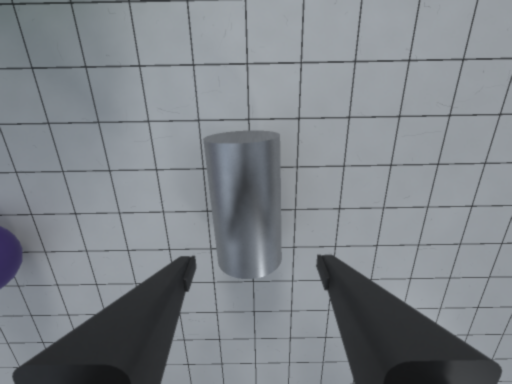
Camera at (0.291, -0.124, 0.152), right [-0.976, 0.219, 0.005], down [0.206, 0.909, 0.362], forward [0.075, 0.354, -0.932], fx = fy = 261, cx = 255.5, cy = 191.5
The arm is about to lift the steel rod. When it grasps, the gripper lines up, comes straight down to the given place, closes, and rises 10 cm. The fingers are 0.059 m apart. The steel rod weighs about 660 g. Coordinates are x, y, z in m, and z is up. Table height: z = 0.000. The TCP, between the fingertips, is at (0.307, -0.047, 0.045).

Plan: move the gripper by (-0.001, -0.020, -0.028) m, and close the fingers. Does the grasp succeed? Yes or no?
Yes

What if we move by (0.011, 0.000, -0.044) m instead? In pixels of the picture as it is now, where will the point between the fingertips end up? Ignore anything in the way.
(239, 222)

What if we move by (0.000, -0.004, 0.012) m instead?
(254, 268)

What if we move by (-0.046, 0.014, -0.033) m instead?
(334, 232)
